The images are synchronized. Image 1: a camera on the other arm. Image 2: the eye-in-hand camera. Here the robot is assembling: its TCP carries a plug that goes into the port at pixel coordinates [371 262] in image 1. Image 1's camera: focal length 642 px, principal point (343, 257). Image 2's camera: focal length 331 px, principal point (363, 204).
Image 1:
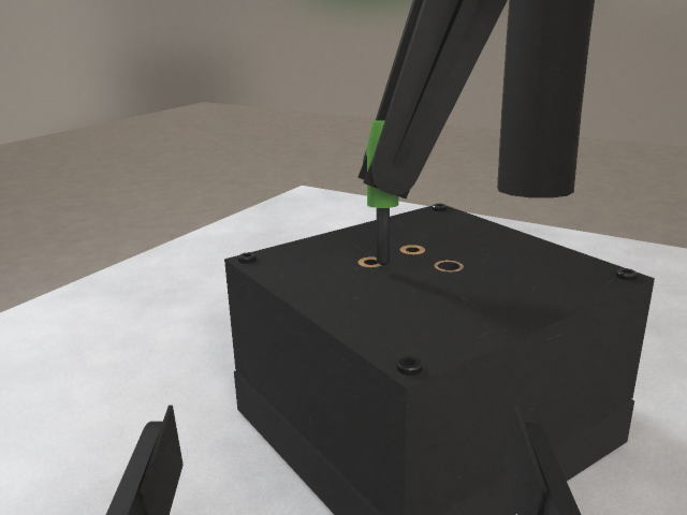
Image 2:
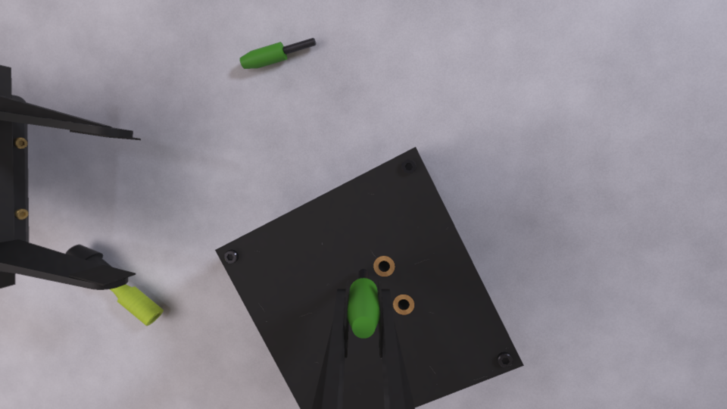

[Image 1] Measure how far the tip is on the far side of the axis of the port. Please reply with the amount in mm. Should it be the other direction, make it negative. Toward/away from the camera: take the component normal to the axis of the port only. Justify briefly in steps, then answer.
Image 1: tip at (383, 263), port at (371, 262)
Image 2: tip at (363, 273), port at (384, 266)
Let g be the gap along the axis, d the offset away from image 1's camera, and s the offset to the right in image 1
s ≈ 3.6 mm
In image 1 it looks -0.4 mm out along the axis: 0.92 g + 0.39 d = -0.4
In image 2 it looks -7.4 mm across the axis (right is positive): 1.0 d - 0.04 s = -7.4
Solving: g = 2.6 mm, d = -7.3 mm
So: -7.3
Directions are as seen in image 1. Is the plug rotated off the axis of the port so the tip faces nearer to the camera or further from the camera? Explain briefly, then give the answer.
If it were straight, the plug would be seen about 67° from end-on
It's seen about 73° from end-on
Its back end leans 73 - 67 = 6° further from the camera, so its tip points nearer to the camera
So: nearer
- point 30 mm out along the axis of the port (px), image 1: (370, 169)
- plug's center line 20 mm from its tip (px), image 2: (363, 293)
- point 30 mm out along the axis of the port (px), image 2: (379, 295)
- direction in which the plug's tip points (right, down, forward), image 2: [0.00, -0.13, 0.99]
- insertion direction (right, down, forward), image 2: [0.11, -0.11, 0.99]
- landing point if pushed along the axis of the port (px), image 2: (364, 271)
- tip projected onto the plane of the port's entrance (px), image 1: (383, 271)
